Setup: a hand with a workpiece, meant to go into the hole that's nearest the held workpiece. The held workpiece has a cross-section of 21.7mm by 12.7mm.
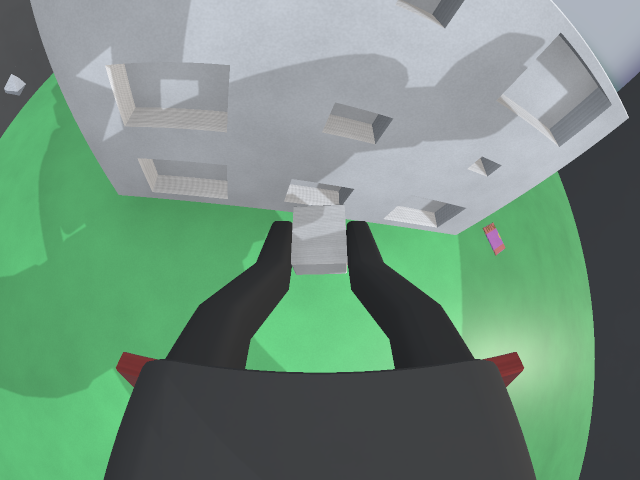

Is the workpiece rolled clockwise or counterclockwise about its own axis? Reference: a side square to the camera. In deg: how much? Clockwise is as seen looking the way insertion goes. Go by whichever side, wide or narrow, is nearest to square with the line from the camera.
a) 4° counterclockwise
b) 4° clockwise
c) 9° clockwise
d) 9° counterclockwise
a

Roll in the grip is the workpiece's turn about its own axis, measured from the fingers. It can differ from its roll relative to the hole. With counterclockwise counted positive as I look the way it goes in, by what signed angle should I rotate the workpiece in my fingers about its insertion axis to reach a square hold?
-4°

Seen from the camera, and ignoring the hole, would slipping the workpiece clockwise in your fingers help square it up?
Yes

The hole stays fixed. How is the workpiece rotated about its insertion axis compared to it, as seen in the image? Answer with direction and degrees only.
counterclockwise 21 degrees

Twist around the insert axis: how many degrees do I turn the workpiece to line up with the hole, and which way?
21°, clockwise

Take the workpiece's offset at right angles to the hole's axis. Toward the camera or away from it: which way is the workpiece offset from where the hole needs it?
Toward

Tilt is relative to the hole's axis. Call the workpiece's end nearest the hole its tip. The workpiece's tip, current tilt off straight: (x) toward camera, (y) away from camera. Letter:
y

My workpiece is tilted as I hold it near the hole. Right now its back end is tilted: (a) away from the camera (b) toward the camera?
b
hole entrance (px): (317, 195)
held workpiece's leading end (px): (320, 212)
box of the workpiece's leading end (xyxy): [295, 204, 343, 220]
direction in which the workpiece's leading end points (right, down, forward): [0.00, -0.89, 0.45]
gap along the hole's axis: 10.4 mm
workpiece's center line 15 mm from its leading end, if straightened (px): (320, 244)
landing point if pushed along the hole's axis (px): (319, 192)
